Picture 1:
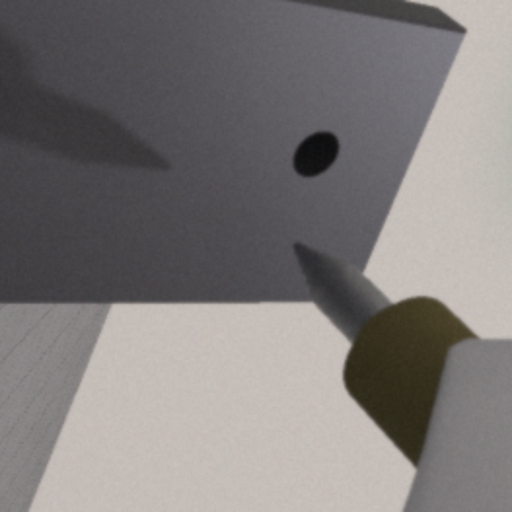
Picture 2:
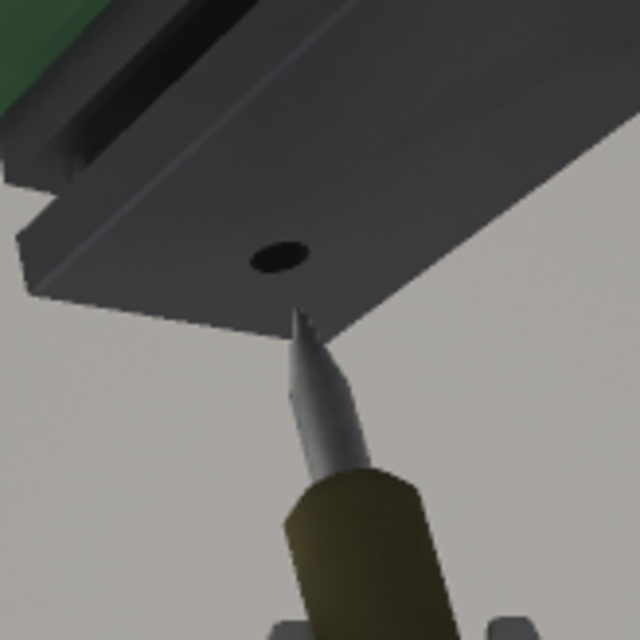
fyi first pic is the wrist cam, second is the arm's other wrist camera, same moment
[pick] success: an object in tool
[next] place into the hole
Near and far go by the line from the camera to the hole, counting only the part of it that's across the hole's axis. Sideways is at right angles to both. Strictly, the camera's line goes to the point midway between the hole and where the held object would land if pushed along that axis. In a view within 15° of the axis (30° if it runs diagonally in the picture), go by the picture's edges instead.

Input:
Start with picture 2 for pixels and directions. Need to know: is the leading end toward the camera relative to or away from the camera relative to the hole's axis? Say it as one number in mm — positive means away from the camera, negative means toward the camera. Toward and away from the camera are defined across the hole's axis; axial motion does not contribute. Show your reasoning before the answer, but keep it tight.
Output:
Picture 2: leading end at (297, 310), hole at (280, 257)
Picture 1: leading end at (296, 245), hole at (316, 154)
Let g be the gap along the axis, d the offset away from picture 2's camera, and s the offset to the right in picture 2
s ≈ 0.4 mm
In picture 2 it looks 4.4 mm out along the axis: 0.89 g + 0.46 d = 4.4
In picture 1 it looks 7.4 mm across the axis (down is positive): -0.96 d - 0.27 s = 7.4
Solving: g = 9.0 mm, d = -7.8 mm
Final answer: -7.8
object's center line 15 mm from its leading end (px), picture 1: (380, 332)
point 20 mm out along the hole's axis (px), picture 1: (428, 259)
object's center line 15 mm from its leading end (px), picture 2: (342, 476)
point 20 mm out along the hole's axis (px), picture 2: (330, 466)
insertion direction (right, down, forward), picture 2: [-0.23, -0.93, 0.29]
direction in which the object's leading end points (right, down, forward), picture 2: [-0.25, -0.92, 0.29]
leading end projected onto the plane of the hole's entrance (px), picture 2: (273, 213)
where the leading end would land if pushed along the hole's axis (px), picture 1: (249, 197)
